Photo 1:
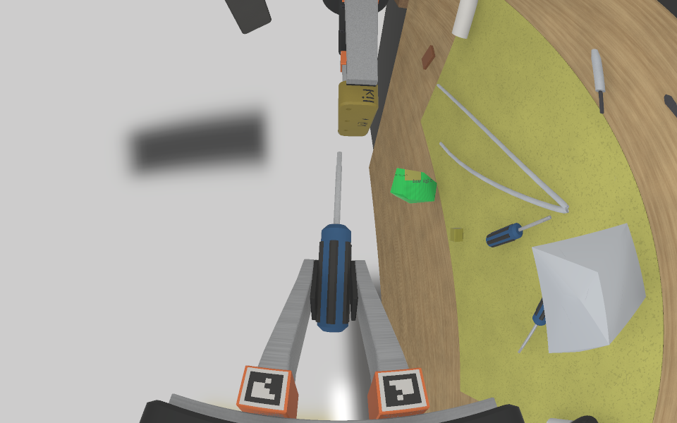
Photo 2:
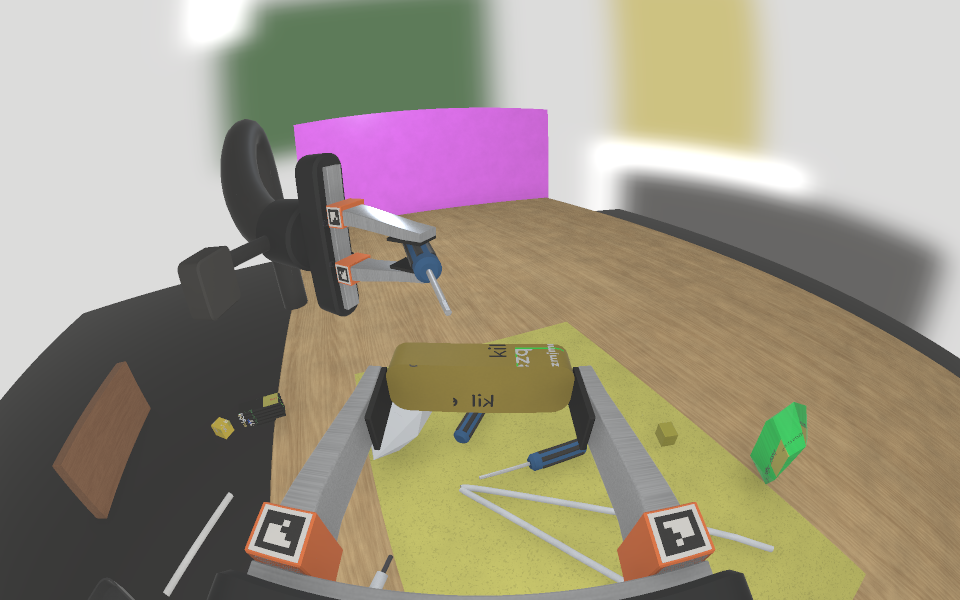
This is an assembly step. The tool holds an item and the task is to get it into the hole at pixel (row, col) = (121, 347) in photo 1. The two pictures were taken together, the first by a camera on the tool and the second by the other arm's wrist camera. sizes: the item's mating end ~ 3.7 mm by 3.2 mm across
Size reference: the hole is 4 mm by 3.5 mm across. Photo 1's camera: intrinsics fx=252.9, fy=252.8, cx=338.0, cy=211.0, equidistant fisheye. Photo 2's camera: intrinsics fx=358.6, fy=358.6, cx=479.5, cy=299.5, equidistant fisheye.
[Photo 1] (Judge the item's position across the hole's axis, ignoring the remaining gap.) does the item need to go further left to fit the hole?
no
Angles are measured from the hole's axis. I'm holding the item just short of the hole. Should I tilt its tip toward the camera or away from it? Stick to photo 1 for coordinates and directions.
Toward the camera.
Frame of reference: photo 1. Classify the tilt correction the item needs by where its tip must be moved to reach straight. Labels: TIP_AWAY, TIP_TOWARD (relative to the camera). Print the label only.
TIP_TOWARD
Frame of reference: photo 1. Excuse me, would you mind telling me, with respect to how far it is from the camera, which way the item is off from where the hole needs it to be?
Too near the camera
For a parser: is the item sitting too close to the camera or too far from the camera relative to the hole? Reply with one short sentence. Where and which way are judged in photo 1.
It is too close to the camera.
